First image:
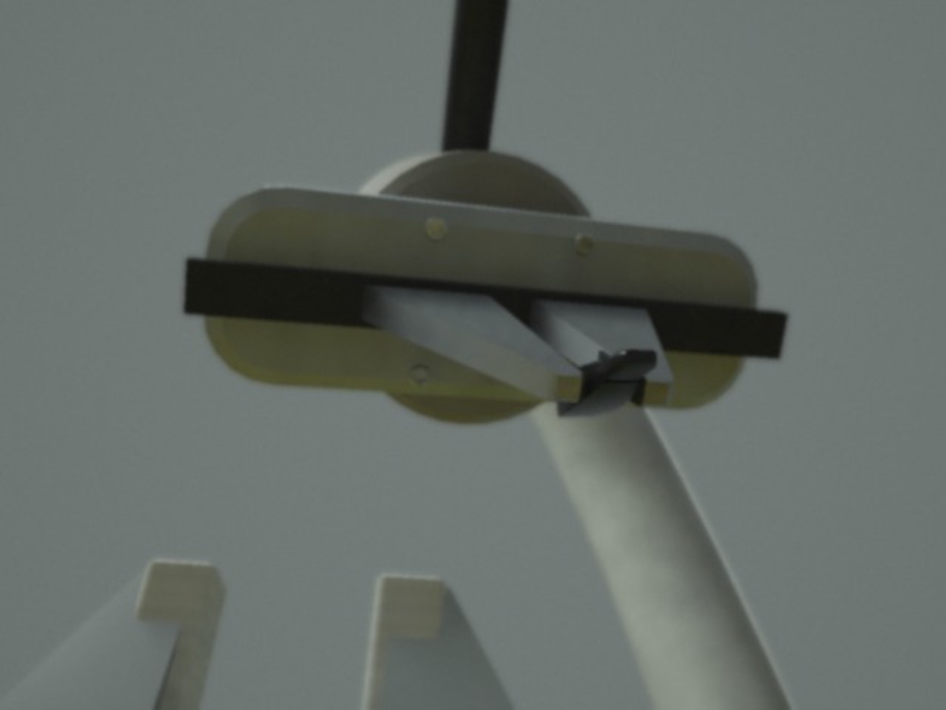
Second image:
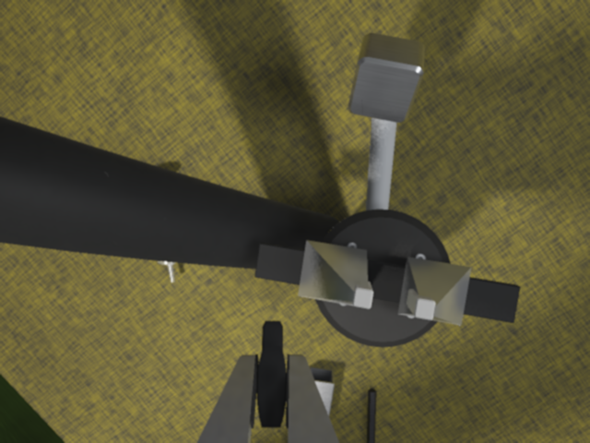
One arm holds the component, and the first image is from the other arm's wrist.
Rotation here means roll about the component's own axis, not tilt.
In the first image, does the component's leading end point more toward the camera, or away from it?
toward
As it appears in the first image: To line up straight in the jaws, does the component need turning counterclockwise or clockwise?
clockwise
